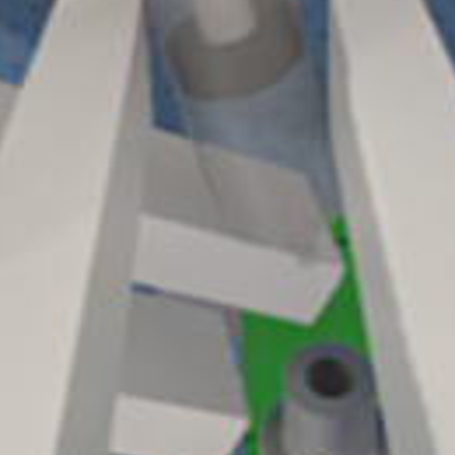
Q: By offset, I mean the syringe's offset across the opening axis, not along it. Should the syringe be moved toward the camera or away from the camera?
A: toward the camera
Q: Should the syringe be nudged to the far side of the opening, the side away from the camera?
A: No
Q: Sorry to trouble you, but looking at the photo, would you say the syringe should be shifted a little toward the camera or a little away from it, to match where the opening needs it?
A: toward
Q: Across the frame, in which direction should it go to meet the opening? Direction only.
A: right
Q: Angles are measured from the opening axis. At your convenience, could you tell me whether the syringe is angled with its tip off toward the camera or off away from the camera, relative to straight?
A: Away
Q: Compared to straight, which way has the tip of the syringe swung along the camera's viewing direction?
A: Away from the camera
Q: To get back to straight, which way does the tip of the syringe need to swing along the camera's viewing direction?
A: Toward the camera
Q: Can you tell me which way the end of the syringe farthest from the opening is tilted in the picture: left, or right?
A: Left
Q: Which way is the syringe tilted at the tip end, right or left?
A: Right
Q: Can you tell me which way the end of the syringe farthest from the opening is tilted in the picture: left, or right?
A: Left
